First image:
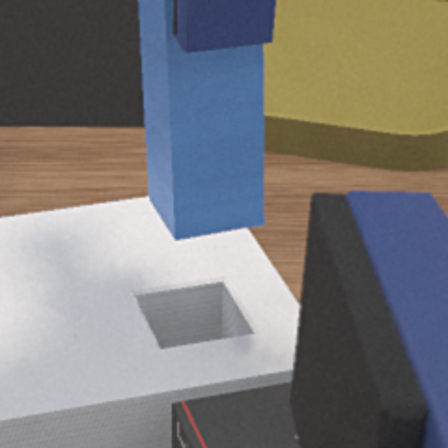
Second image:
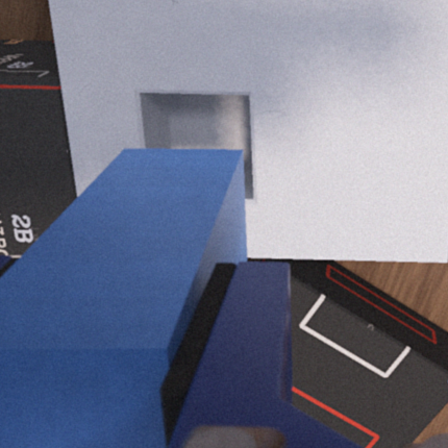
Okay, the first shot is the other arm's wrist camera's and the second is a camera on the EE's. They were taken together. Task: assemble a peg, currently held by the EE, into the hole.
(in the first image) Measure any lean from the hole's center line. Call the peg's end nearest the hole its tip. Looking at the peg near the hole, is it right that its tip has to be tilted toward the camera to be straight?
No
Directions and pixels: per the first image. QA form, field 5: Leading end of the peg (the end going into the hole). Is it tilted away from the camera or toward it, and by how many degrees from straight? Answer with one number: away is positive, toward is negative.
-3°
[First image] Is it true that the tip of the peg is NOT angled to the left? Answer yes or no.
yes
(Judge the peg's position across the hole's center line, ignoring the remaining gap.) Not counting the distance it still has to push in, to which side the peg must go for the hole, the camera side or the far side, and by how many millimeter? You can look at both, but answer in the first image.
To the camera side, 3.7 mm.
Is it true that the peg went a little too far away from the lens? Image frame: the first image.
Yes
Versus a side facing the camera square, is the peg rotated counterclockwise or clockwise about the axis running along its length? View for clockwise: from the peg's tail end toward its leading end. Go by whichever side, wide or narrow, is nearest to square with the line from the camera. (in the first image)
Counterclockwise
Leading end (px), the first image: [205, 212]
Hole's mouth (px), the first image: [193, 311]
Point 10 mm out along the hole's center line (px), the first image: [194, 272]
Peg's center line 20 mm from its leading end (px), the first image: [202, 123]
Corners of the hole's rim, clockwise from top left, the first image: [134, 292], [223, 278], [255, 331], [161, 346]
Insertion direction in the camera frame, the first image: [0.02, 0.86, 0.51]
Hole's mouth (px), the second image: [197, 148]
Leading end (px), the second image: [188, 204]
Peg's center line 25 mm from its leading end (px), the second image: [158, 262]
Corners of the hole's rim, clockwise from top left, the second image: [138, 93], [248, 96], [253, 200], [149, 198]
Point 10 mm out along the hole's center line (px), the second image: [185, 164]
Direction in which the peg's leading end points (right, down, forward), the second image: [-0.05, -0.40, 0.92]
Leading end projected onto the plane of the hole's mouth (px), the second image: [213, 164]
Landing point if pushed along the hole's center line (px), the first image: [202, 301]
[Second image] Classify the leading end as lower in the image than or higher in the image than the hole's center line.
Lower
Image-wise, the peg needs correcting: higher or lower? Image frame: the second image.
Higher
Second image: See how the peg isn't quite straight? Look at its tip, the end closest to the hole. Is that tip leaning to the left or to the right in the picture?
Left
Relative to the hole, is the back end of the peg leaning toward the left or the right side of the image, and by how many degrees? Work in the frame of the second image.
Toward the right side, 4 degrees
